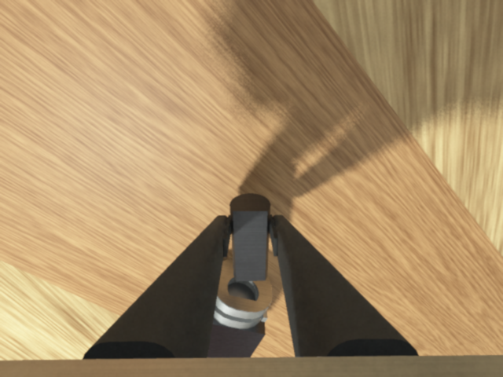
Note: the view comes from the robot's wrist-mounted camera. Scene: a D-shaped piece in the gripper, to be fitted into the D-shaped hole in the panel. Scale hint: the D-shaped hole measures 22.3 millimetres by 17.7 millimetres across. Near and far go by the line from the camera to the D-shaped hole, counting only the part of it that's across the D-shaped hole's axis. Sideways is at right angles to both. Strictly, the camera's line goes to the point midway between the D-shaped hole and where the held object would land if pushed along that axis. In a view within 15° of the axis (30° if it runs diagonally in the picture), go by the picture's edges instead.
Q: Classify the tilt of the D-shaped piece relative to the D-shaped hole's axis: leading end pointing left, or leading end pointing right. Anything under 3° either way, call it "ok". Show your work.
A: Leading end at (250, 273)
50 mm back along its center line: (250, 209)
If it were straight, that would be at (281, 212)
The difference has a component of 28.7 px left
At about 1.85 px/mm, that's 28.7 / 1.85 = 15.5 mm
Its rear end leans asin(15.5 / 50) = 18° that way, so its leading end points right
Final answer: Right

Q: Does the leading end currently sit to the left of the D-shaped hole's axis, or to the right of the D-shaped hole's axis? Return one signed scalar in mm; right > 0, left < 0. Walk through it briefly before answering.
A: Leading end at (250, 273), D-shaped hole at (243, 289)
Gap along the axis ≈ 17.6 mm
Pushed straight in, it lands at (241, 290)
Its miss has a component of 1.1 px left
Scale that way ≈ 1.51 px/mm
Offset = 1.1 / 1.51 = 0.7 mm
Final answer: -0.7

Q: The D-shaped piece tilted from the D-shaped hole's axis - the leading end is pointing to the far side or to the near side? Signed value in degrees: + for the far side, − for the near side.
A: 8
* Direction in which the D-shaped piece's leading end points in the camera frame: [0.00, 0.85, 0.53]
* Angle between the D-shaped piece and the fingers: 72°
